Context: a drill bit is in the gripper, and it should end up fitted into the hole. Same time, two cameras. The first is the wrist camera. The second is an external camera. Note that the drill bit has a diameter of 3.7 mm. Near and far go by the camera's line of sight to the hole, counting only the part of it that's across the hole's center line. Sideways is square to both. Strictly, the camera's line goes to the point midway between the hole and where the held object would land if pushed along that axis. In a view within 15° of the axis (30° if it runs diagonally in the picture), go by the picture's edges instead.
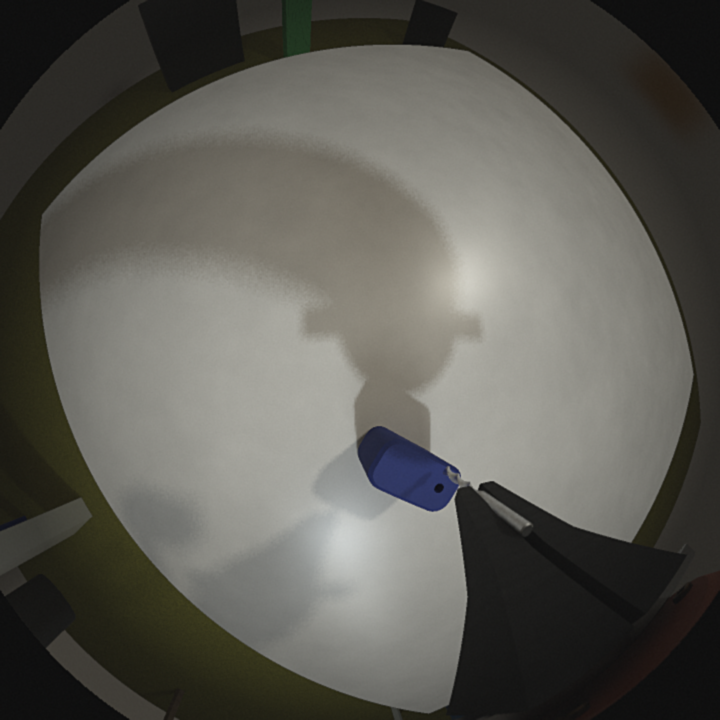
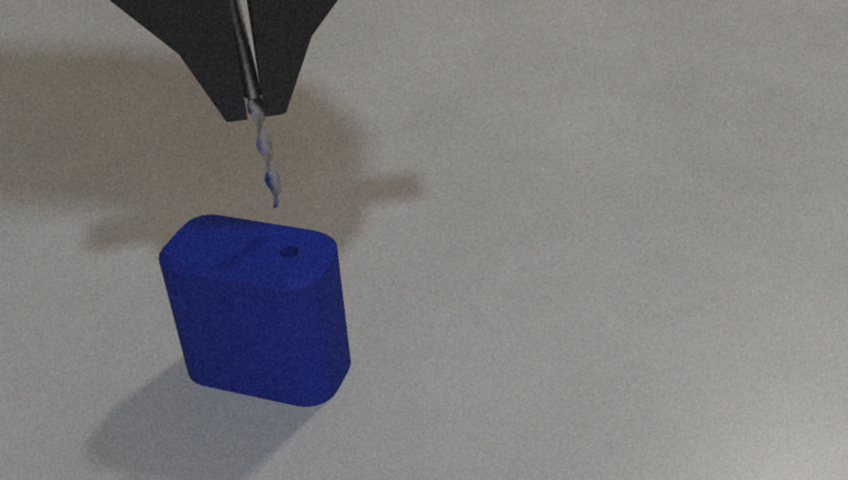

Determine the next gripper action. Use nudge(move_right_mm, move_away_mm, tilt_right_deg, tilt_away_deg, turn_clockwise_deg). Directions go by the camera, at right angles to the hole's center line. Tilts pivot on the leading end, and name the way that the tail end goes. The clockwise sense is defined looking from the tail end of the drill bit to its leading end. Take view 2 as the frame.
nudge(0.7, -10.4, 3, 0, 0)
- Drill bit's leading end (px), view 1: (446, 470)
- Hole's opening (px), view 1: (439, 488)
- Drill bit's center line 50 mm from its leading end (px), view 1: (522, 527)
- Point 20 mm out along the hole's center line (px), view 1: (460, 506)
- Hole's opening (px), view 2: (288, 252)
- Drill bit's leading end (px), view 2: (278, 203)
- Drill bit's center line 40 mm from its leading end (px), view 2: (241, 47)
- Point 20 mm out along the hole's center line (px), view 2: (277, 179)
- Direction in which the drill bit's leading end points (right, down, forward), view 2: [0.10, 0.80, 0.60]
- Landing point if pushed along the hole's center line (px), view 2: (281, 227)
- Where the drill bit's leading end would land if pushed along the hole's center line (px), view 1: (439, 465)
